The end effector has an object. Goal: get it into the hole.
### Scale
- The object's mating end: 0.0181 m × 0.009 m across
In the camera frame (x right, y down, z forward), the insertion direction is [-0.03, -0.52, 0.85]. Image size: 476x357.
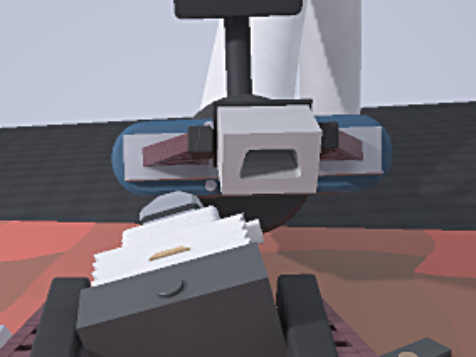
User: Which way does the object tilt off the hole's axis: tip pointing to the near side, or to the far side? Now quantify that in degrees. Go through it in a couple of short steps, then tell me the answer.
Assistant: Tip at (170, 199)
50 mm back along its center line: (183, 313)
If it were straight, that would be at (171, 318)
The difference has a component of 2.8 px to the near side
At about 4.07 px/mm, that's 2.8 / 4.07 = 0.7 mm
Its tail end leans asin(0.7 / 50) = 1° that way, so its tip points to the far side
Answer: 1° to the far side

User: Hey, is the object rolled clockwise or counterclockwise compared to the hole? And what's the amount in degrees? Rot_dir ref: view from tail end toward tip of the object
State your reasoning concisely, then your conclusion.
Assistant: Across its tip, its midline runs from (156, 203) to (184, 195)
Matched to the hole, that would run from (156, 200) to (185, 199)
So it's rolled about 15° counterclockwise
Answer: 15° counterclockwise

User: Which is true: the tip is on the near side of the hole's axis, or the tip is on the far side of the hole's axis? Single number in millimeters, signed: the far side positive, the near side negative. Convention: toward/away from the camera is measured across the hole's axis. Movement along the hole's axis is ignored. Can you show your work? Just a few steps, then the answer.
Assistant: Tip at (170, 199), hole at (270, 164)
Gap along the axis ≈ 24.1 mm
Pushed straight in, it lands at (170, 161)
Its miss has a component of 19.6 px to the near side
Scale that way ≈ 3.1 px/mm
Offset = 19.6 / 3.1 = 6.3 mm
Answer: -6.3

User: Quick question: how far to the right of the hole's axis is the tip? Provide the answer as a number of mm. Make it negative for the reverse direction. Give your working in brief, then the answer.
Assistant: Tip at (170, 199), hole at (270, 164)
Gap along the axis ≈ 24.1 mm
Pushed straight in, it lands at (170, 161)
Its miss has a component of 98.6 px left
Scale that way ≈ 3.4 px/mm
Offset = 98.6 / 3.4 = 29.0 mm
Answer: -29.0

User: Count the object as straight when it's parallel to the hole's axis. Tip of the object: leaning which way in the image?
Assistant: Left
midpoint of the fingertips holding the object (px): (183, 290)
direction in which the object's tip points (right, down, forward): [-0.07, -0.50, 0.86]
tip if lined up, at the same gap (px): (283, 202)
